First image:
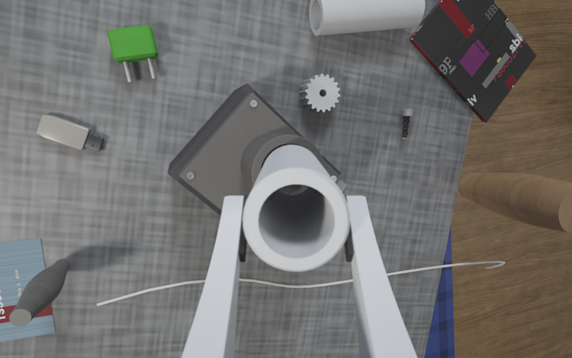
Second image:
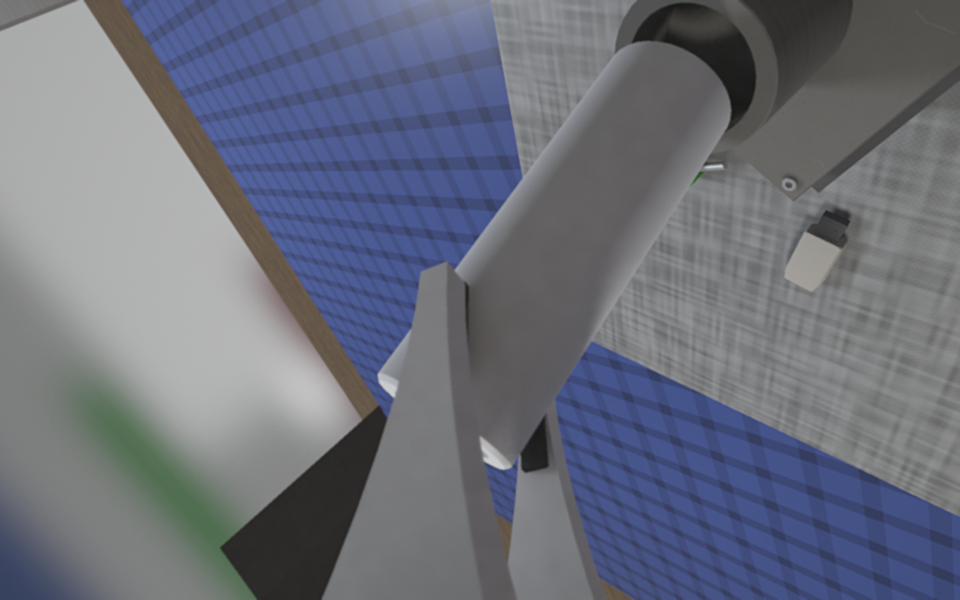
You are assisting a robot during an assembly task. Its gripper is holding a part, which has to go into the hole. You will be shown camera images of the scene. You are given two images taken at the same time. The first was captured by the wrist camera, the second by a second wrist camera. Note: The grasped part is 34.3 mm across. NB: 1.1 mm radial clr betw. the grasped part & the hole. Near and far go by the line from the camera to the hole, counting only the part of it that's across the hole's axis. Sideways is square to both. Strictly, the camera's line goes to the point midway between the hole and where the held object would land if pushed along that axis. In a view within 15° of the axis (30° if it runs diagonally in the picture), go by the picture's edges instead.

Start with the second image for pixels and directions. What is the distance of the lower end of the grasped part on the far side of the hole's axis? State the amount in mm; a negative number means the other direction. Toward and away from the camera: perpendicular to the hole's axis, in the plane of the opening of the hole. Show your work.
The second image: leading end at (665, 98), hole at (688, 74)
The first image: leading end at (291, 174), hole at (289, 173)
Let g be the gap along the axis, d the offset away from the second image's camera, and s the offset downward in the second image
s ≈ 1.0 mm
In the second image it looks 7.5 mm out along the axis: 0.61 g + 0.79 d = 7.5
In the first image it looks 1.4 mm out along the axis: 0.31 g - 0.83 d - 0.47 s = 1.4
Solving: g = 10.3 mm, d = 1.6 mm
Answer: 1.6
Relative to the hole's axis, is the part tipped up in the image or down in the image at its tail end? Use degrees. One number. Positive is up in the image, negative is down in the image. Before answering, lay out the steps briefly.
Leading end at (665, 98)
50 mm back along its center line: (565, 244)
If it were straight, that would be at (544, 198)
The difference has a component of 50.1 px down in the image
At about 4.37 px/mm, that's 50.1 / 4.37 = 11.5 mm
Its tail end leans asin(11.5 / 50) = 13° that way, so its leading end points up in the image
Answer: -13
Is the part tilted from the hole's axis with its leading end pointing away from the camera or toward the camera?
toward
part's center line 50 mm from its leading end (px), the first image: (293, 191)
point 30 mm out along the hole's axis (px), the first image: (305, 180)
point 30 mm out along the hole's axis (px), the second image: (623, 127)
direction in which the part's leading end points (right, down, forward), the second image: [0.56, -0.78, 0.29]
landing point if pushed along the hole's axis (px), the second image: (686, 80)
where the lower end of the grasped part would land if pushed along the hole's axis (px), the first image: (286, 172)
